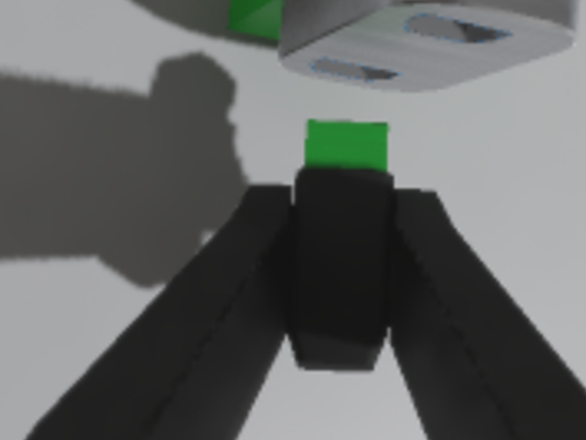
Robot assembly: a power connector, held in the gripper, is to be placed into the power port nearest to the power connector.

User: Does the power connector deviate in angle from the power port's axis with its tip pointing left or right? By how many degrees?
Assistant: 2 degrees left

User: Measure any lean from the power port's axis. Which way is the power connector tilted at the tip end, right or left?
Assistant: Left

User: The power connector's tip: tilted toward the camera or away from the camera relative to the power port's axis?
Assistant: away

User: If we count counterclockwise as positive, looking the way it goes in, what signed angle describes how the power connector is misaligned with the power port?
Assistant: 26°

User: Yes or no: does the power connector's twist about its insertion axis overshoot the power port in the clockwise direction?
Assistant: No

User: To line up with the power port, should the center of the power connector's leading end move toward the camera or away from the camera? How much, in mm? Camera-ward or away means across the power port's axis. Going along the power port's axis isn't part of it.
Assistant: Hard to tell from this view: probably between 8.0 mm toward and 4.0 mm away. A closer look or another angle would help.

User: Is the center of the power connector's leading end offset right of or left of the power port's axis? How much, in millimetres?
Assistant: 0.1 mm right
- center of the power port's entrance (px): [351, 70]
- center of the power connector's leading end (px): [347, 129]
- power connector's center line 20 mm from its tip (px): [342, 230]
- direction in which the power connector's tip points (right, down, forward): [0.05, -0.97, 0.23]
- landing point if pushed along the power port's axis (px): [351, 75]
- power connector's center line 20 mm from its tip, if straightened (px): [338, 233]
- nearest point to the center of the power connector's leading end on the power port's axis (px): [346, 126]
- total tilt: 11 degrees
